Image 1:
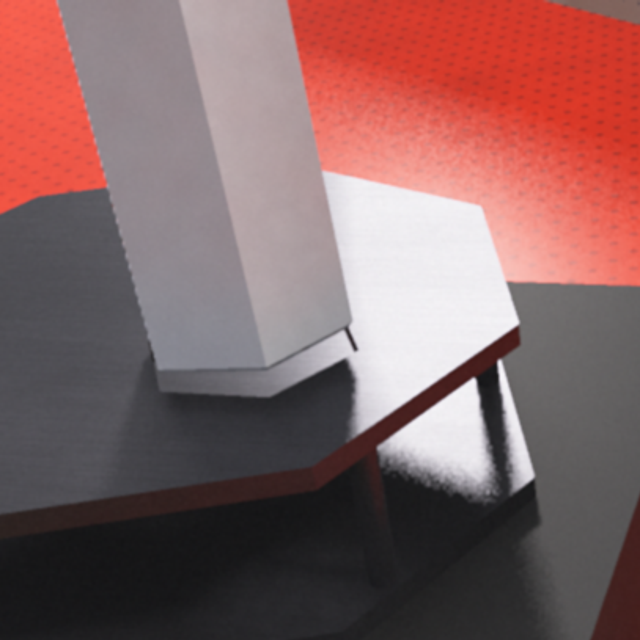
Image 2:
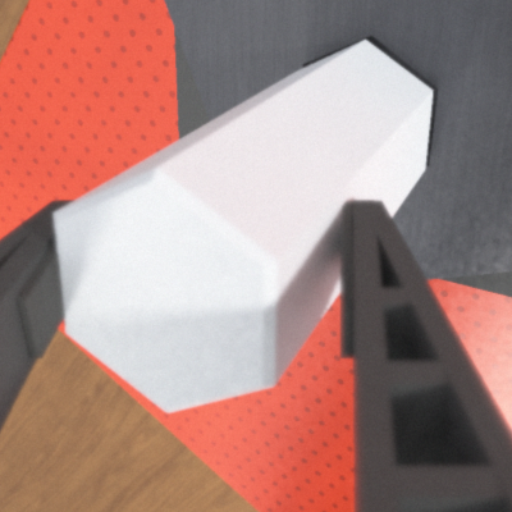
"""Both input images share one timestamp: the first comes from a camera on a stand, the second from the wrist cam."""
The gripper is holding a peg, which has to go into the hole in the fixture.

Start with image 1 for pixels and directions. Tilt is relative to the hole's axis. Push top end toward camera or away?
toward
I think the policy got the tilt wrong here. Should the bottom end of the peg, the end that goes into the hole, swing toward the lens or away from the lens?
away
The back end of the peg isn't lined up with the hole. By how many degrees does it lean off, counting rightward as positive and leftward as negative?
-2°
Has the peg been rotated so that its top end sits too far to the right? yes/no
no
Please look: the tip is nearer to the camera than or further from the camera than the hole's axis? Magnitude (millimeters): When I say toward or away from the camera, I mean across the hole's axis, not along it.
Further, 0.1 mm
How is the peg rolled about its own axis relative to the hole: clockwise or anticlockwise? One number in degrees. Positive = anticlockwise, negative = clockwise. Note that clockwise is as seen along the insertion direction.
2
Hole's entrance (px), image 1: x=252, y=345
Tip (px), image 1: x=249, y=331
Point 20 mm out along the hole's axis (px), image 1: x=231, y=239
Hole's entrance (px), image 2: x=365, y=115
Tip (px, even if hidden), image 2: x=362, y=118
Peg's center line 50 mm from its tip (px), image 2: x=277, y=195
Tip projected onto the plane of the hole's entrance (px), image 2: x=365, y=115
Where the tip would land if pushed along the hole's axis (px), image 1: x=252, y=345
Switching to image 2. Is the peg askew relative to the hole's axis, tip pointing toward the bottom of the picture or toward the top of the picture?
Down
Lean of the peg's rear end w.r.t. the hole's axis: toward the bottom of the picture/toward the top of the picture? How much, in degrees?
Up, 3°
